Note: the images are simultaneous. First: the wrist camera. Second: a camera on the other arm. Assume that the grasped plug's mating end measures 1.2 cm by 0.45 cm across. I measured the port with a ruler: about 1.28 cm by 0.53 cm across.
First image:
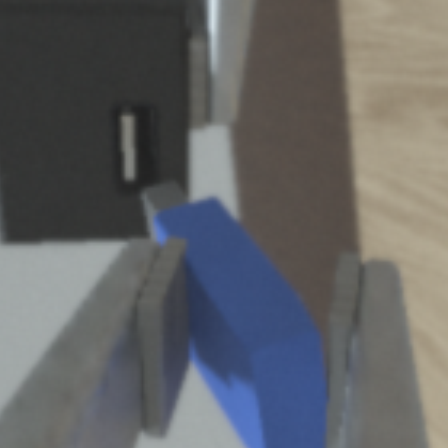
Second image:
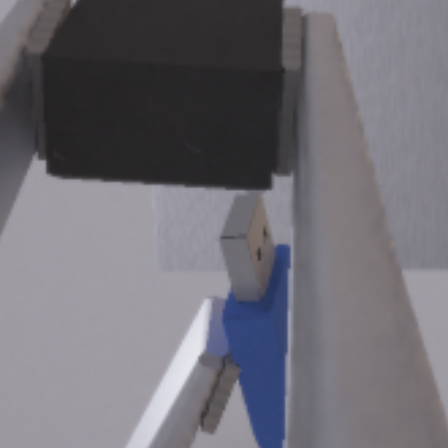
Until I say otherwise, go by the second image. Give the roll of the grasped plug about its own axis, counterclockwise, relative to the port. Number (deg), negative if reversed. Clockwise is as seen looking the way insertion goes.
+8
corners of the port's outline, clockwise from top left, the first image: (113, 107), (152, 106), (155, 190), (118, 191)
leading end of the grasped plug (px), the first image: (165, 224)
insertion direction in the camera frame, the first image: [-0.22, -0.53, 0.82]
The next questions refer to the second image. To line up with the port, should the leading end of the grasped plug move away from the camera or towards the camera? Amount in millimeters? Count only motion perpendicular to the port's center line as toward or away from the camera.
towards, 3 mm
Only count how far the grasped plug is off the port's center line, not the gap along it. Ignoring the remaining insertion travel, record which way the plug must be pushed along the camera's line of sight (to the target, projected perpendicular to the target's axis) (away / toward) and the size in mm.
Toward, 3 mm
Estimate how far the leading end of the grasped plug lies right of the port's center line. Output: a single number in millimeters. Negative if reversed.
+3
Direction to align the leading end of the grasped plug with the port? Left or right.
left
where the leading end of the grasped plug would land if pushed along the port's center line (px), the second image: (245, 110)
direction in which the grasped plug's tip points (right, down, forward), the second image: [-0.20, -0.90, -0.39]
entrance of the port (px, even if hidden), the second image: (222, 117)
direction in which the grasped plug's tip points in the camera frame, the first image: [-0.46, -0.49, 0.74]
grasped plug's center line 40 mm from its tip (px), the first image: (285, 394)
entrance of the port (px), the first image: (135, 149)
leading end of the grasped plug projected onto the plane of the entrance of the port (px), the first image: (159, 167)
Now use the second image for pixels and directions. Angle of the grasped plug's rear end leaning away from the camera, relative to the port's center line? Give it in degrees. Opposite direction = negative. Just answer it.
-1
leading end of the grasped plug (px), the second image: (240, 214)
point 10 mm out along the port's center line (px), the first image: (137, 180)
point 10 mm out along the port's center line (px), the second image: (219, 178)
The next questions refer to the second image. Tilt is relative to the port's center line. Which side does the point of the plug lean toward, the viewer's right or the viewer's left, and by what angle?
The viewer's left, 15°
